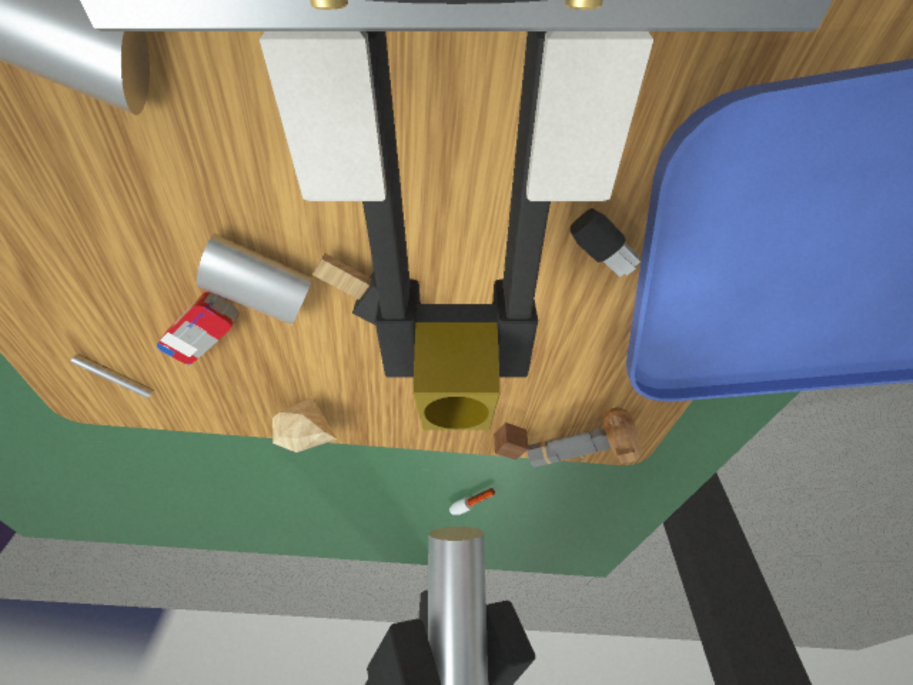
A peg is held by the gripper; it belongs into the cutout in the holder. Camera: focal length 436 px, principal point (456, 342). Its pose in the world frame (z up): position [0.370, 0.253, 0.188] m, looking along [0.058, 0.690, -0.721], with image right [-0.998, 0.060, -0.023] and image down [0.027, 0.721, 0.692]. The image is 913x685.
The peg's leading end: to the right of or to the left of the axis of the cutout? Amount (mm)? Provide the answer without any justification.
0.0 mm
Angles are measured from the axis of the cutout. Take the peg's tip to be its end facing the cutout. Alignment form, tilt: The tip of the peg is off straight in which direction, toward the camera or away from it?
The tip is off straight by 9° toward the camera.
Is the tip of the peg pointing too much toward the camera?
Yes
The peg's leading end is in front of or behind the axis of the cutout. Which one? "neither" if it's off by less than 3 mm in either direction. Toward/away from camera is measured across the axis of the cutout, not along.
behind
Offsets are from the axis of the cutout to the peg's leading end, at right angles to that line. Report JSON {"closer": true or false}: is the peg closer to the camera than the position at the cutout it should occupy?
{"closer": false}
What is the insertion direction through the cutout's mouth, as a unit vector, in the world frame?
[0.00, -0.36, -0.93]
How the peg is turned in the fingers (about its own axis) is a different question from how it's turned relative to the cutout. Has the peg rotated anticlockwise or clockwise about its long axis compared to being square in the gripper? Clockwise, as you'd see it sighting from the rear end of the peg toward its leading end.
anticlockwise
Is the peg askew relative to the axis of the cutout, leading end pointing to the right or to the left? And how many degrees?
left, 1 deg
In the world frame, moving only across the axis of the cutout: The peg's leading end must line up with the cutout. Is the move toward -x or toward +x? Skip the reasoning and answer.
-x
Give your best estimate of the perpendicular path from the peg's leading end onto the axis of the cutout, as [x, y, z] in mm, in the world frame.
[-2.3, -31.9, 12.3]
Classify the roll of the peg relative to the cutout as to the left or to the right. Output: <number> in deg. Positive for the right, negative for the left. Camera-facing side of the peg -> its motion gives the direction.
0
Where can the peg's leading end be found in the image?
(456, 532)
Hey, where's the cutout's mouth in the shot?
(456, 414)
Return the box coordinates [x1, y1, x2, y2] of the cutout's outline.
[424, 396, 488, 428]
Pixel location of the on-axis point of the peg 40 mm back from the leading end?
(457, 675)
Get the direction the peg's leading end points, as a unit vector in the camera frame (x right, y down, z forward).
[-0.01, -0.96, 0.28]
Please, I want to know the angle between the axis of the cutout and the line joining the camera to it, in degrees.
74 deg
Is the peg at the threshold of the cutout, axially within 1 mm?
no
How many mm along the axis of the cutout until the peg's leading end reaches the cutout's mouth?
30.1 mm
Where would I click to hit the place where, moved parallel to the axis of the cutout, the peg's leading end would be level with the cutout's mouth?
(456, 441)
